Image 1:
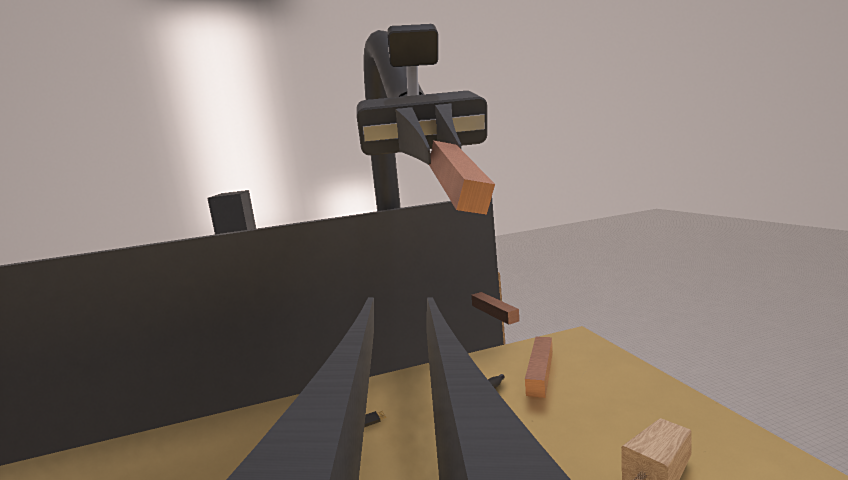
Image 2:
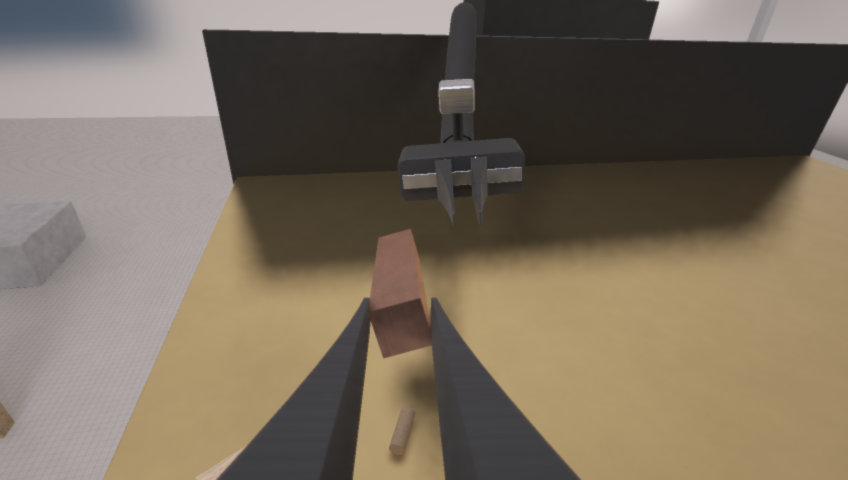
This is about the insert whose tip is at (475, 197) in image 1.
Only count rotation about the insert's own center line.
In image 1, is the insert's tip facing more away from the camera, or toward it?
toward
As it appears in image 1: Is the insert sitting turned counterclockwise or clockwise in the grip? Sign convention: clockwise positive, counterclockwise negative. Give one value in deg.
+16.3
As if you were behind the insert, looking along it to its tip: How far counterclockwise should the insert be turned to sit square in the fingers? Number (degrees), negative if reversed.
-16.3
